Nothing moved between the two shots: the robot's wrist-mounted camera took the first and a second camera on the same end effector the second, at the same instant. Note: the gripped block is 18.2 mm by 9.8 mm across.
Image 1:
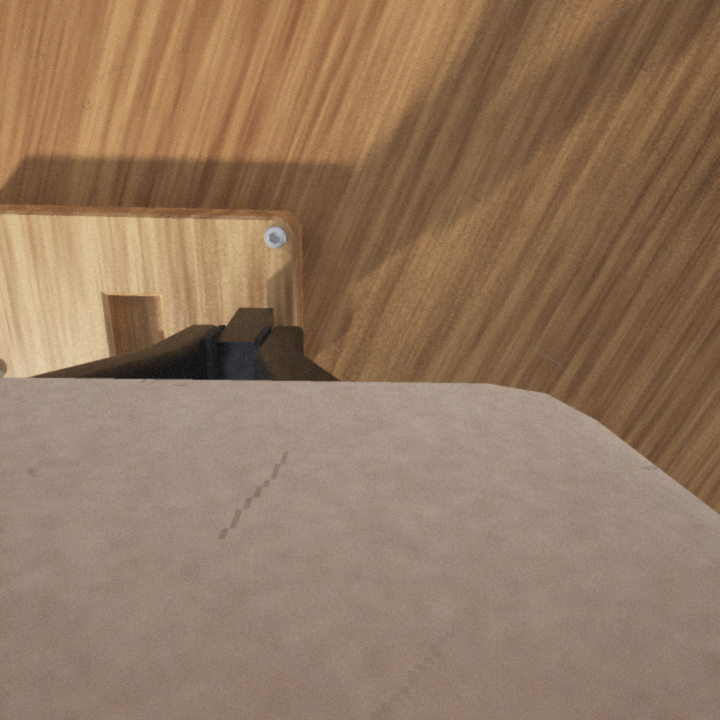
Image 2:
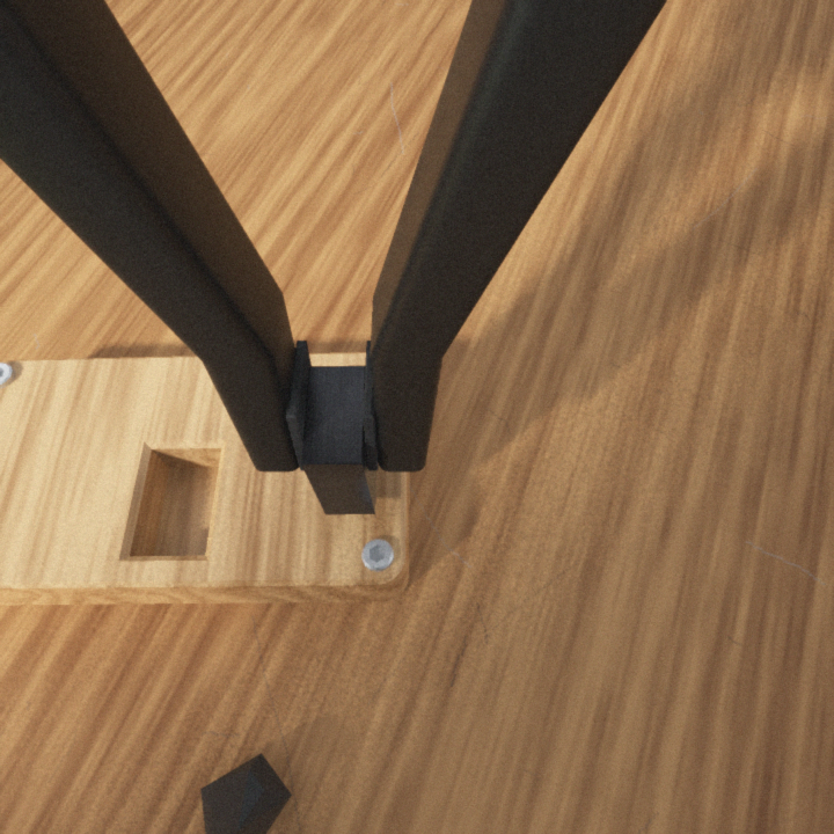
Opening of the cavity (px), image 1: (136,335)
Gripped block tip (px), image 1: (257,337)
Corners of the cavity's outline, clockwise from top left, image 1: (105,296), (158,297), (166,372), (116,371)
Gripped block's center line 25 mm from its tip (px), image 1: (240,372)
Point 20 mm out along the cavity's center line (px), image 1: (108,358)
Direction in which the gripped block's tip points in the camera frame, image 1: [0.01, -0.37, 0.93]
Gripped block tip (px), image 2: (352,471)
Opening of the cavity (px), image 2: (175,497)
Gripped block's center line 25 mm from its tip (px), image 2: (336,418)
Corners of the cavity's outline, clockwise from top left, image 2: (149,446), (219,445), (203,553), (126,554)
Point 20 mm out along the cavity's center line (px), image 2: (136,460)
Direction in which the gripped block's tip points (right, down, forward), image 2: [0.03, 0.44, 0.90]
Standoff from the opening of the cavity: 7 mm
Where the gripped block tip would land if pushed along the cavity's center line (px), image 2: (356,483)
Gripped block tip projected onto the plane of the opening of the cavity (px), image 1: (262,330)
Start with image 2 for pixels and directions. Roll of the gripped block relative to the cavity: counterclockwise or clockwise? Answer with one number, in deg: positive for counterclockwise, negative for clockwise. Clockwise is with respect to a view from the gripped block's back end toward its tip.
0
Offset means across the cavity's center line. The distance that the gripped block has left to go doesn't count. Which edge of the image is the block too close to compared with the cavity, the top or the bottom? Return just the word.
top
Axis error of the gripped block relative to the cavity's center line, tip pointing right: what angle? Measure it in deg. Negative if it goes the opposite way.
-1
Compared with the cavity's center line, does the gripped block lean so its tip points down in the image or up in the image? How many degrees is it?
Up, 2°
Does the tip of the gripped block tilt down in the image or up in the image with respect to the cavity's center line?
Up
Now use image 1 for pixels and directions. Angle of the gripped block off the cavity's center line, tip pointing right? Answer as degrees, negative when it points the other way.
-1
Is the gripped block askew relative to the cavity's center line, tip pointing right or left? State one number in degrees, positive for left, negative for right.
1
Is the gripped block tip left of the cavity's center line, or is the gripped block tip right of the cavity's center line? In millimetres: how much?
Right, 39 mm
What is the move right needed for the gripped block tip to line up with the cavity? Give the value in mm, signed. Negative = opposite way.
-39
